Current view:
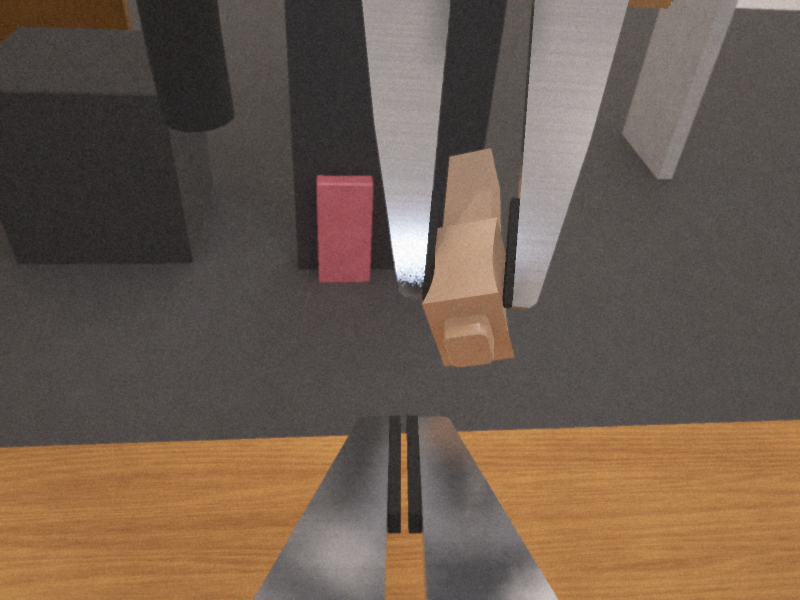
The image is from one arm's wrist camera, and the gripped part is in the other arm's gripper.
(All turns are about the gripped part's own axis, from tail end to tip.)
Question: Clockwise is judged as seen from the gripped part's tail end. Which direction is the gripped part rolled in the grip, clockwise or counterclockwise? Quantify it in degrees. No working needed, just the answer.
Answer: clockwise, 18°
